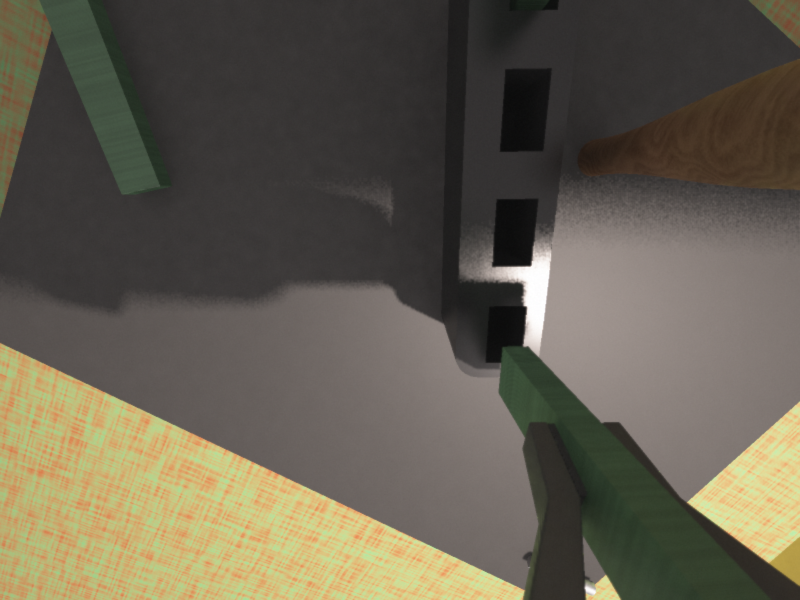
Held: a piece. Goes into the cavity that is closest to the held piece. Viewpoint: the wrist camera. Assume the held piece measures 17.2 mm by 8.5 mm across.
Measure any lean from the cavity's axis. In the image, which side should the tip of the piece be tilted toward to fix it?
Right
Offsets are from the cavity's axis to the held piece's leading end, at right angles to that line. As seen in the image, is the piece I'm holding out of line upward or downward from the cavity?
downward
